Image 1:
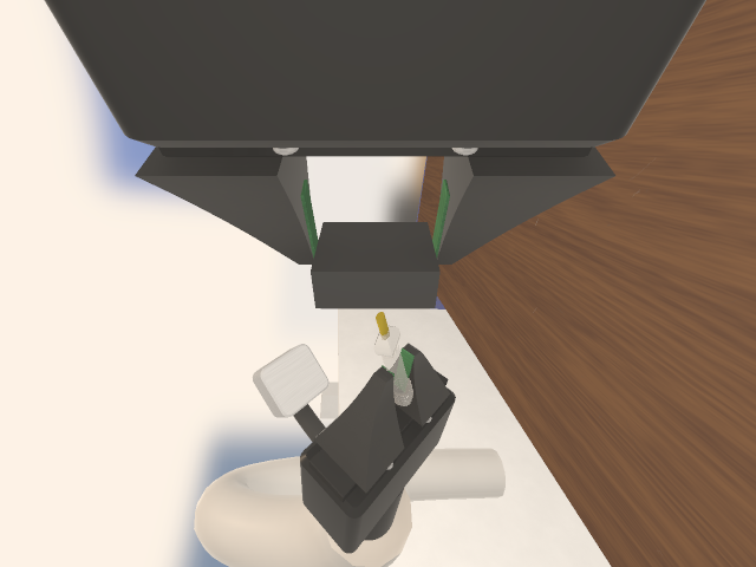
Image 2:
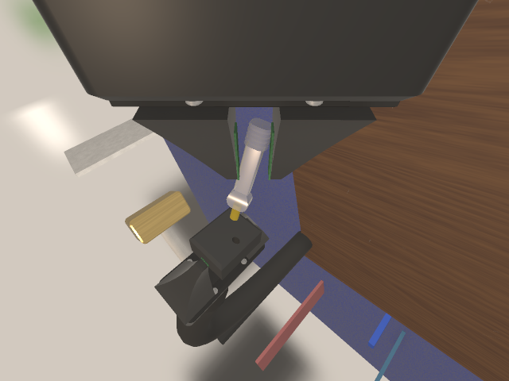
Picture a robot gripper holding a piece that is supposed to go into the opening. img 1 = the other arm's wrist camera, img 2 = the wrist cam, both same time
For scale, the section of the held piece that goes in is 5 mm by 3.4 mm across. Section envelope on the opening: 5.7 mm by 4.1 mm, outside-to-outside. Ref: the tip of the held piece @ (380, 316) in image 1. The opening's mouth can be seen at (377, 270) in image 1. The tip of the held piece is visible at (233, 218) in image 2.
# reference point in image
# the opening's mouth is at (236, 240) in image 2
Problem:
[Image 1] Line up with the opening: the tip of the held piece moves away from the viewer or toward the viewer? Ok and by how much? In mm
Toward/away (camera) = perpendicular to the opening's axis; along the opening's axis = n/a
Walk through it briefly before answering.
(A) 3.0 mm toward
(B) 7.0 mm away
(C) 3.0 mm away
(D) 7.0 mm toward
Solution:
Image 1: leading end at (380, 316), opening at (377, 270)
Image 2: leading end at (233, 218), opening at (236, 240)
Let g be the gap along the axis, d the offset away from image 1's camera, and s the offset to the right in image 1
s ≈ 1.1 mm
In image 1 it looks 17.9 mm out along the axis: 0.81 g - 0.58 d = 17.9
In image 2 it looks -1.5 mm across the axis (right is positive): 0.74 d + 0.68 s = -1.5
Solving: g = 19.9 mm, d = -3.0 mm
So: C
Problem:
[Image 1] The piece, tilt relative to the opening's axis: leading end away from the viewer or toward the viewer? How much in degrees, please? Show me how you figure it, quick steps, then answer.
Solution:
Leading end at (380, 316)
50 mm back along its center line: (400, 385)
If it were straight, that would be at (379, 393)
The difference has a component of 6.3 px away from the viewer
At about 1.79 px/mm, that's 6.3 / 1.79 = 3.5 mm
Its rear end leans asin(3.5 / 50) = 4° that way, so its leading end points toward the viewer
So: Toward, 4°
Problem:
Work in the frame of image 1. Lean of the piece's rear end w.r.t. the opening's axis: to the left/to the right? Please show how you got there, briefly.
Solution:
Leading end at (380, 316)
50 mm back along its center line: (400, 385)
If it were straight, that would be at (379, 393)
The difference has a component of 21.5 px to the right
At about 2.08 px/mm, that's 21.5 / 2.08 = 10.3 mm
Its rear end leans asin(10.3 / 50) = 12° that way, so its leading end points to the left
So: Right
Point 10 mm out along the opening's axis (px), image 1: (377, 291)
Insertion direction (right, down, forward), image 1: [0.00, -0.80, -0.59]
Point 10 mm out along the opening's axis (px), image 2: (236, 231)
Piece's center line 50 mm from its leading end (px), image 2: (255, 145)
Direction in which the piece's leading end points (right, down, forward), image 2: [-0.25, 0.74, 0.62]
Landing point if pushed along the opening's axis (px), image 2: (233, 236)
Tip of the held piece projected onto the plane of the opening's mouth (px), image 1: (380, 275)
